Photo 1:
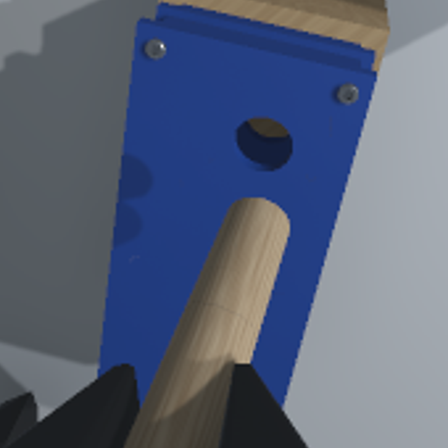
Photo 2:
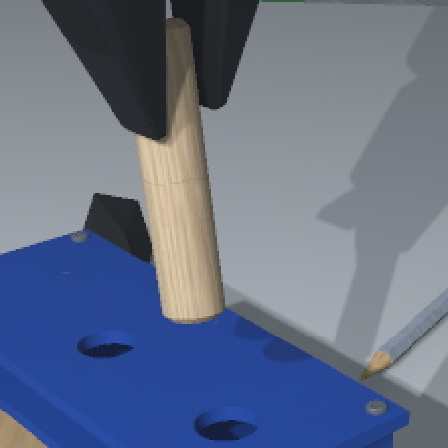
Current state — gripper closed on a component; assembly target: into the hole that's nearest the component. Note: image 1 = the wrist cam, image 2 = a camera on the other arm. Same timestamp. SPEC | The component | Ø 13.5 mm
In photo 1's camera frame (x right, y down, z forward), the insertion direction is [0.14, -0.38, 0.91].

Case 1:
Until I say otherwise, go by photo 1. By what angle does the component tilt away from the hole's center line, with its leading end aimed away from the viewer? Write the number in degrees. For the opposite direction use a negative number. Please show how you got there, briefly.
Leading end at [259, 218]
30 mm back along its center line: [216, 335]
If it were straight, that would be at [232, 317]
The difference has a component of 24.0 px away from the viewer
At about 4.61 px/mm, that's 24.0 / 4.61 = 5.2 mm
Its rear end leans asin(5.2 / 30) = 10° that way, so its leading end points toward the viewer
Final answer: -10
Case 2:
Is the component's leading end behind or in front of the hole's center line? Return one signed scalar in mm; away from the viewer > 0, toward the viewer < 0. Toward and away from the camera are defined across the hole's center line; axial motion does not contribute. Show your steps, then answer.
Photo 1: leading end at [259, 218], hole at [262, 144]
Photo 2: leading end at [195, 315], hole at [227, 423]
Let g be the gap along the axis, d the offset away from photo 1's camera, and s the offset to the right in photo 1
s ≈ 4.1 mm
In photo 1 it looks 14.7 mm out along the axis: 0.46 g + 0.89 d - 0.03 s = 14.7
In photo 2 it looks 23.6 mm out along the axis: 0.85 g + 0.46 d - 0.26 s = 23.6
Solving: g = 27.8 mm, d = 2.3 mm
Final answer: 2.3
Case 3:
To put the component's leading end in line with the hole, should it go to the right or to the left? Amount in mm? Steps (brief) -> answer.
Leading end at [259, 218], hole at [262, 144]
Gap along the axis ≈ 27.9 mm
Pushed straight in, it lands at [276, 157]
Its miss has a component of 16.6 px to the right
Scale that way ≈ 4.03 px/mm
Offset = 16.6 / 4.03 = 4.1 mm
Final answer: 4.1 mm left
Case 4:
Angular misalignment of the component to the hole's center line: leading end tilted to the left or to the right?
right
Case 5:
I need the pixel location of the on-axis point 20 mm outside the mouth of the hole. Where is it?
[249, 185]
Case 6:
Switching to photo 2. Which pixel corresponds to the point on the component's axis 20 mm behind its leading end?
[181, 222]
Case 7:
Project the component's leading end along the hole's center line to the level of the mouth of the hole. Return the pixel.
[206, 425]
